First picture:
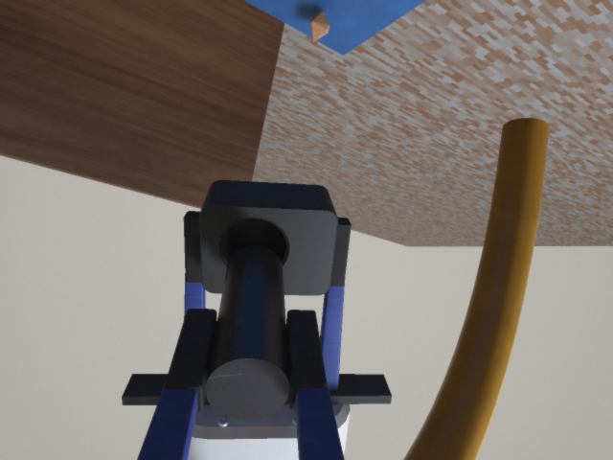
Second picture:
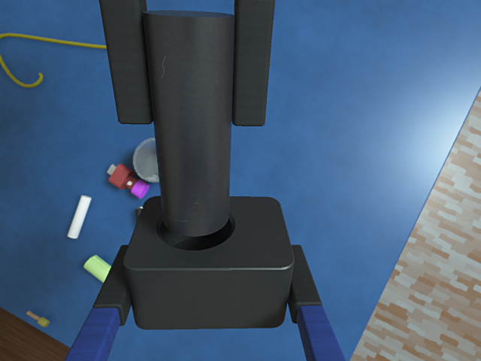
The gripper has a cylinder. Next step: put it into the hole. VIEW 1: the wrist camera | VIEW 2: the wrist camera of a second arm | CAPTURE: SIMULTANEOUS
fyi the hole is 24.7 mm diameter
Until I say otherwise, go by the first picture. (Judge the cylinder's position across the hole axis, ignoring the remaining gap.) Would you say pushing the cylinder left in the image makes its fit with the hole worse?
No
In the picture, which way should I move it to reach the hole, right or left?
left
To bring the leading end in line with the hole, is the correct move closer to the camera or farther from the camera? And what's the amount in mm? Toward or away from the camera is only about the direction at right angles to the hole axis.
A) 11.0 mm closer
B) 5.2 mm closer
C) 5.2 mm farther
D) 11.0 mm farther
B
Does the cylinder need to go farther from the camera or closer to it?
Closer to the camera, by 5.2 mm.
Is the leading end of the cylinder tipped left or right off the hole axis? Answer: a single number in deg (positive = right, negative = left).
-0.1
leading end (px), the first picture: (255, 270)
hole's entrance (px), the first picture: (254, 248)
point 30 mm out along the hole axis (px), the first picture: (251, 293)
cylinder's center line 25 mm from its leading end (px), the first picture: (252, 310)
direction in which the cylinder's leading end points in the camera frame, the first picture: [-0.08, -0.43, 0.90]
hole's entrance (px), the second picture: (196, 223)
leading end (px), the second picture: (196, 215)
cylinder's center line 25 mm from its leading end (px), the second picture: (193, 143)
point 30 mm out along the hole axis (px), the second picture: (193, 144)
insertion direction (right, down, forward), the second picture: [-0.04, 0.86, 0.51]
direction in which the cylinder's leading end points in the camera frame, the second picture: [-0.04, 0.86, 0.50]
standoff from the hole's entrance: 7.4 mm
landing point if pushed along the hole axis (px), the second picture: (196, 233)
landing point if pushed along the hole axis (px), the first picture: (255, 260)
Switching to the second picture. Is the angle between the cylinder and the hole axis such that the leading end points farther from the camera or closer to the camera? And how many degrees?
0.1° closer
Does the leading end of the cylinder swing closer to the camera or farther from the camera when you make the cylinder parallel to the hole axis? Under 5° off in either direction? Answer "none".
none
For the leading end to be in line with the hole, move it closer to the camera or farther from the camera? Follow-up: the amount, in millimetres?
5.2 mm farther
